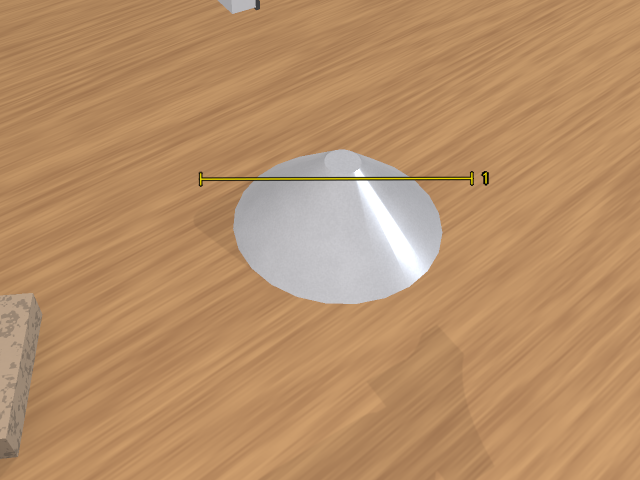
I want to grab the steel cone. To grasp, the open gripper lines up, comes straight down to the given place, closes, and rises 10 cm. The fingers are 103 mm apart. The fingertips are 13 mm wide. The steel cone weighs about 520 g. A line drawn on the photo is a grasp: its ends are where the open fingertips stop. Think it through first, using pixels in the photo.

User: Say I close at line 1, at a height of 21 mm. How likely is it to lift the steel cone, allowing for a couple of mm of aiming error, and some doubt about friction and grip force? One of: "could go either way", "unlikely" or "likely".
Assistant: Open fingertips: [200, 179] and [471, 178]
Way in: clear.
The fingers overlap it by 10 mm from their tips.
They meet a corner or a slope.
That's too steep for friction to hold.
Answer: unlikely
